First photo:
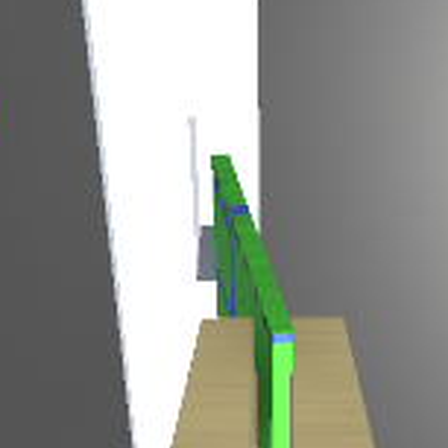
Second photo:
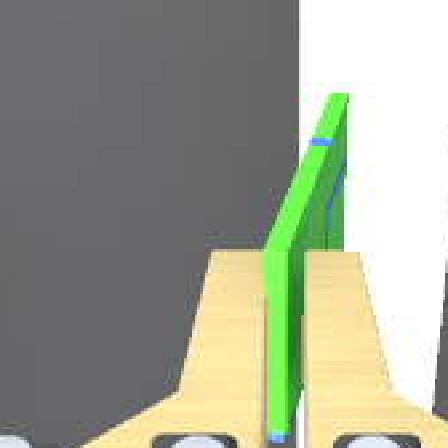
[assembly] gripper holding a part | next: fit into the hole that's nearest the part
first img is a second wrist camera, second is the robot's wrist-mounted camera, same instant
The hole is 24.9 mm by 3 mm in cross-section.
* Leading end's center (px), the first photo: (222, 238)
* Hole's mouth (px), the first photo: (204, 202)
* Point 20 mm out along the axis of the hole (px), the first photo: (196, 302)
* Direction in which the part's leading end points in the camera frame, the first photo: [-0.22, -0.66, 0.72]
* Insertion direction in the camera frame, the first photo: [0.00, -0.66, 0.75]
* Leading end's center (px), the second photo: (337, 182)
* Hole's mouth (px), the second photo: (356, 149)
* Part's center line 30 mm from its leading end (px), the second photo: (280, 340)
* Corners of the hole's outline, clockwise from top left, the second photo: (346, 57), (372, 57), (364, 233), (341, 233)
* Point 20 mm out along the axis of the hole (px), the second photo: (364, 243)
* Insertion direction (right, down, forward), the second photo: [0.00, -0.61, 0.79]
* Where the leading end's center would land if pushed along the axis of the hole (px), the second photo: (335, 149)
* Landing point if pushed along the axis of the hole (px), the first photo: (224, 202)
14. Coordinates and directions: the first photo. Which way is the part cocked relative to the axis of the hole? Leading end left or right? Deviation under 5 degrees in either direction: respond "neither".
Left
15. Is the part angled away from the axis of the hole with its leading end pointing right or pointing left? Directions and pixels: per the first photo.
Left
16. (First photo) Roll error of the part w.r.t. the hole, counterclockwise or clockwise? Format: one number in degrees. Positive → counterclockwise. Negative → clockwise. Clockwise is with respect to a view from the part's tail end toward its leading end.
0
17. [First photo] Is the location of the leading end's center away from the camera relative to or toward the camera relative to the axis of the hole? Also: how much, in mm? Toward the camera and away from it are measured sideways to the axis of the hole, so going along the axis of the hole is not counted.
Toward, 0.2 mm
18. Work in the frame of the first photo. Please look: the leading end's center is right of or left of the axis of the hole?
Right
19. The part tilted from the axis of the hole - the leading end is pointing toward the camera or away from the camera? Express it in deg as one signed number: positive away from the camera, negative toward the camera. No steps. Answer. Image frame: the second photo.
+2
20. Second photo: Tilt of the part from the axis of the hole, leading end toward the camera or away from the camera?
Away
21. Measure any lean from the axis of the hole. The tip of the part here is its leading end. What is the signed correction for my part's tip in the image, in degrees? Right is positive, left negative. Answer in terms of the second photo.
-13°
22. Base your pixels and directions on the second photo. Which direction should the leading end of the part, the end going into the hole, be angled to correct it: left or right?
left
